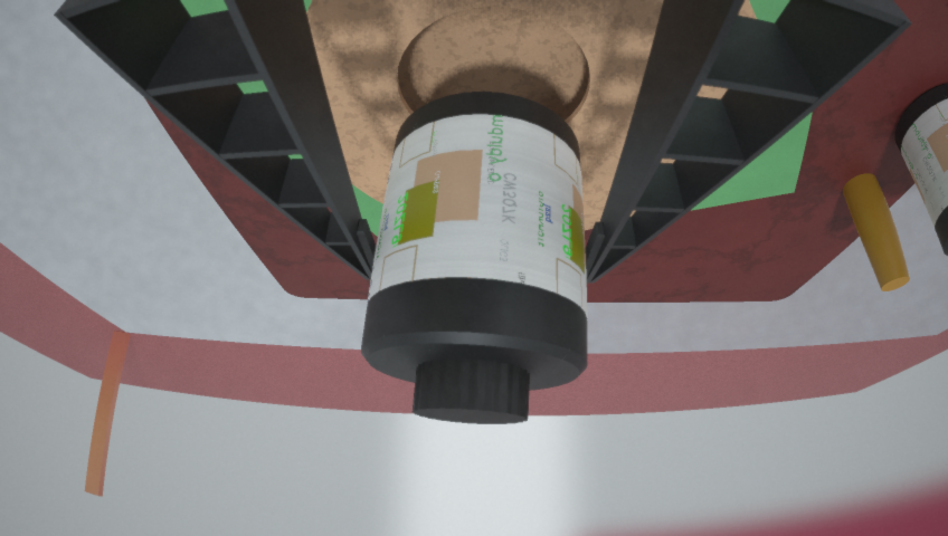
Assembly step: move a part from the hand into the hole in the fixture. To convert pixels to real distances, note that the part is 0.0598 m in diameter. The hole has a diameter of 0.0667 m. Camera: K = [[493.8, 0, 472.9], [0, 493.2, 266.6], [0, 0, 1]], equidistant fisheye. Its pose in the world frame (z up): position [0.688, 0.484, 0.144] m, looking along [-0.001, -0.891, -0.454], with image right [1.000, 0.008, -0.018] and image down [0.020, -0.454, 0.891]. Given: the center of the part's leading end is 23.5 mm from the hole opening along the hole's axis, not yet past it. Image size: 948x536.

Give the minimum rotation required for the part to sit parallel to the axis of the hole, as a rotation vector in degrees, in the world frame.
[-2, 3, 0]
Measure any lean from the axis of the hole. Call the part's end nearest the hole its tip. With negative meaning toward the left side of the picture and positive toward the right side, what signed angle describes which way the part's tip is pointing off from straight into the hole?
+3°
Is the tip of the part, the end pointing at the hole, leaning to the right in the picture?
Yes
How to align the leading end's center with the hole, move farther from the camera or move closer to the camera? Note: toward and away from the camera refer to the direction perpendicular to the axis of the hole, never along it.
Closer
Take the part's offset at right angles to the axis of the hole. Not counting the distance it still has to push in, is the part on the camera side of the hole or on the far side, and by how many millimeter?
On the far side, 8 mm.
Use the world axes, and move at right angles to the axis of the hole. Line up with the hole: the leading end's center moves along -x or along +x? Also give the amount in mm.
+x, 2 mm
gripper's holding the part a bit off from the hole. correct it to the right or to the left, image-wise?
to the right
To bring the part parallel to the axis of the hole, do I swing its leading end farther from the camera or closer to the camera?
Farther
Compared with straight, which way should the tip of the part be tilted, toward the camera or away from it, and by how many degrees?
Away from the camera, 2°
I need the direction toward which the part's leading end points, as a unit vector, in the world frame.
[0.05, 0.04, -1.00]
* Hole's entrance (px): [493, 86]
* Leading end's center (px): [487, 151]
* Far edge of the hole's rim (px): [493, 148]
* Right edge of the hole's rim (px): [589, 88]
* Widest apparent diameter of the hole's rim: 193 px
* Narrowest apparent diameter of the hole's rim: 141 px
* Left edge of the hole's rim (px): [397, 88]
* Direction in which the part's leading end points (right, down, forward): [0.06, -0.91, 0.41]
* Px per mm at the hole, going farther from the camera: 2.1
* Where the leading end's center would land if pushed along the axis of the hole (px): [487, 102]
